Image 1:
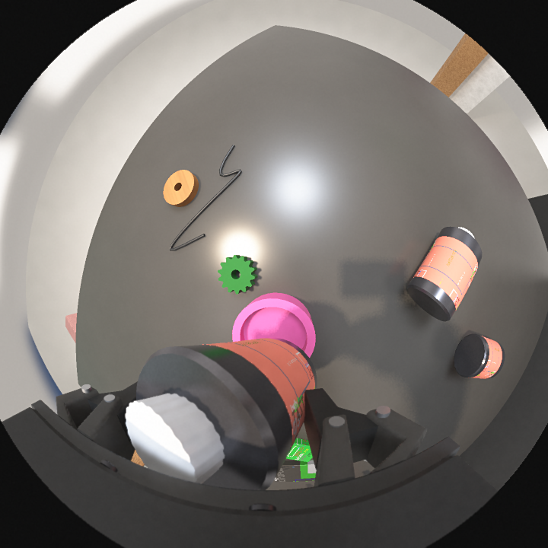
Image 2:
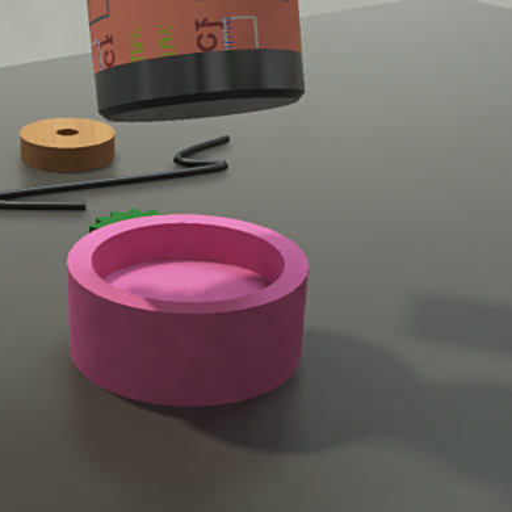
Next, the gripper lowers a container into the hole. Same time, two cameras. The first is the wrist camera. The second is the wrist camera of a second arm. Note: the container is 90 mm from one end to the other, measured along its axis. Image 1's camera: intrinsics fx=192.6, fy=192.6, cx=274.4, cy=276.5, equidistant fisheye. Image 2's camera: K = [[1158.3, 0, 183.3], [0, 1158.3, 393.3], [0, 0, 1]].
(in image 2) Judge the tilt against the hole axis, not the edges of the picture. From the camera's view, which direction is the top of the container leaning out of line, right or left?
Left

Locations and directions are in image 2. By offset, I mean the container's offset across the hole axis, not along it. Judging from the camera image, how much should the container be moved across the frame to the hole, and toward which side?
3 mm toward the left

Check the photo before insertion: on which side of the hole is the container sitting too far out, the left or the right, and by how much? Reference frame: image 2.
The right, 3 mm

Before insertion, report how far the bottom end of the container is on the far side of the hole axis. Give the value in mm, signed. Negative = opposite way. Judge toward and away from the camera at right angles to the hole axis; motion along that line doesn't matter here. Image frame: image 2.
-9

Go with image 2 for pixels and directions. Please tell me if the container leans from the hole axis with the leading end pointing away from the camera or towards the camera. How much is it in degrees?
22 deg towards

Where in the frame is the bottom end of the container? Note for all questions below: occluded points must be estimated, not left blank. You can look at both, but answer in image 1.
[272, 379]

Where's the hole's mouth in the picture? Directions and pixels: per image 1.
[272, 339]

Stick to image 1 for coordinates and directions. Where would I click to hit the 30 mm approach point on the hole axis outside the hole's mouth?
[268, 356]

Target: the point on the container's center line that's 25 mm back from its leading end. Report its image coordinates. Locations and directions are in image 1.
[256, 391]

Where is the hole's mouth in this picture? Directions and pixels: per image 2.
[188, 259]

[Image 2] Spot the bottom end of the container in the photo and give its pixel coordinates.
[202, 110]

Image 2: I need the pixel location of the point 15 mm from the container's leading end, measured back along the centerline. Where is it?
[196, 53]

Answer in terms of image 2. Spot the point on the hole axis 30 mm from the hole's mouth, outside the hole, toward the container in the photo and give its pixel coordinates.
[190, 162]

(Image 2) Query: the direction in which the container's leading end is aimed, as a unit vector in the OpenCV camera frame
[0.09, 0.98, 0.15]

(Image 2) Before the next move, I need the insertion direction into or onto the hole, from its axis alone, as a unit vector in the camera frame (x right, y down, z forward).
[-0.02, 0.86, 0.51]

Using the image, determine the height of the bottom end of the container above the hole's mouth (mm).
48

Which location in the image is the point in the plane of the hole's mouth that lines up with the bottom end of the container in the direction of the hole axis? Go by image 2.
[197, 272]

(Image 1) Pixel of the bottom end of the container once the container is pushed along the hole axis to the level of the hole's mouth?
[279, 348]
